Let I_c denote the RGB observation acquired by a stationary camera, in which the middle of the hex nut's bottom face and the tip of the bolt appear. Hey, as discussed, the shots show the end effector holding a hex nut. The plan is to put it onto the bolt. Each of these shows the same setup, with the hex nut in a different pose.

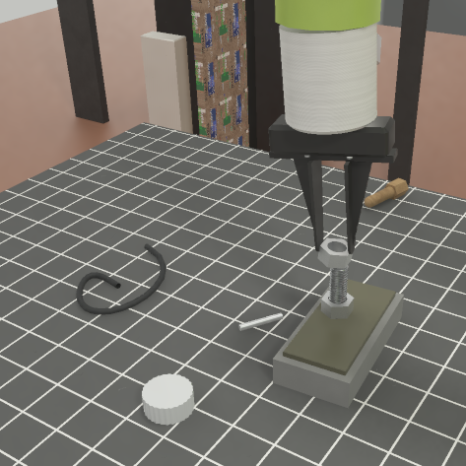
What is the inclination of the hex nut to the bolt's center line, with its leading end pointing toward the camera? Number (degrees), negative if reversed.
-2
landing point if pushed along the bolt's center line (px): (334, 265)
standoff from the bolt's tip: 5.7 mm

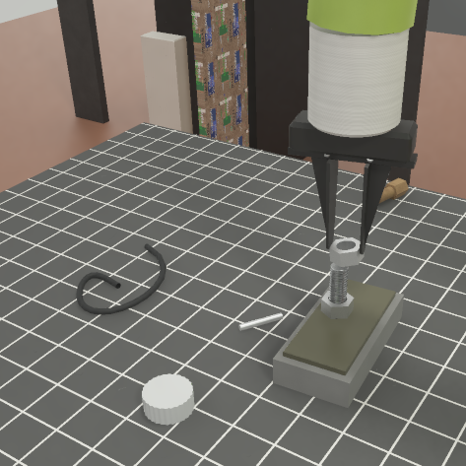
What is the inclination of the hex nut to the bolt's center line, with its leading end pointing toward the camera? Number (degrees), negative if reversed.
2
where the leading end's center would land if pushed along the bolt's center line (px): (346, 265)
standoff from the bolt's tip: 6.9 mm

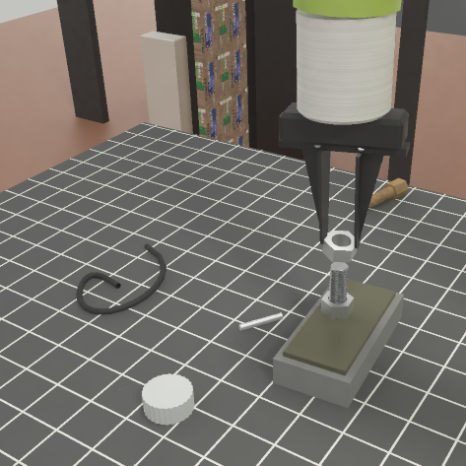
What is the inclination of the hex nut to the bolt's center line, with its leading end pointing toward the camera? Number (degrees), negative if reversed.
-9
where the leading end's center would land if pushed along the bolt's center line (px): (338, 268)
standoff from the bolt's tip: 16.3 mm

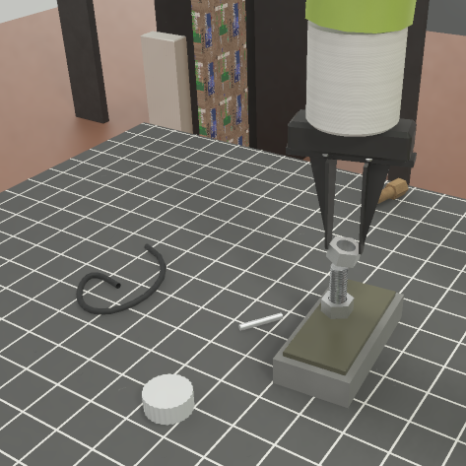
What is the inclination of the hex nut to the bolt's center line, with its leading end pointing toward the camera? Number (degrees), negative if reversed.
-3
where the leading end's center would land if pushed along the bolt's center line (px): (341, 267)
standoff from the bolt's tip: 8.9 mm
